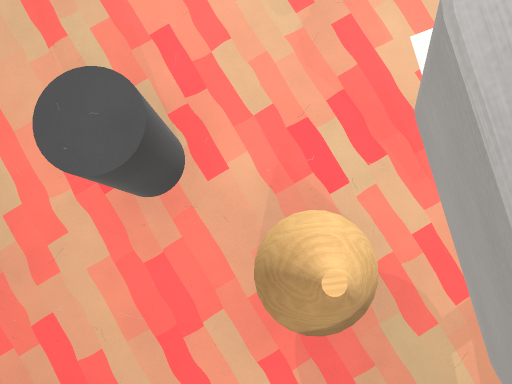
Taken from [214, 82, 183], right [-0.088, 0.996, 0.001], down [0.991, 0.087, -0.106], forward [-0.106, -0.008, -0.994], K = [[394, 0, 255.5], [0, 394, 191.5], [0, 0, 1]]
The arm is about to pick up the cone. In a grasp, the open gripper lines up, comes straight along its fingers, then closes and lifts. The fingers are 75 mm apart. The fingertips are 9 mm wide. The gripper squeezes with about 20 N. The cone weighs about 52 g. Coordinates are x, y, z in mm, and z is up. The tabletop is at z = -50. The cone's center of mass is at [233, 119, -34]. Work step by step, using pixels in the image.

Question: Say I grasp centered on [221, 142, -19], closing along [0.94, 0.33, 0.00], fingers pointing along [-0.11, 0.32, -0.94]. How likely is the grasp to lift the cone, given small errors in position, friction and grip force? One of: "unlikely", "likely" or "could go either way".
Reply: Open fingertips: [351, 186] and [393, 332]
Their height above the table: 31 mm
Way in: clear.
Between the pads: nothing. They close 2 mm to the side of it.
Answer: unlikely
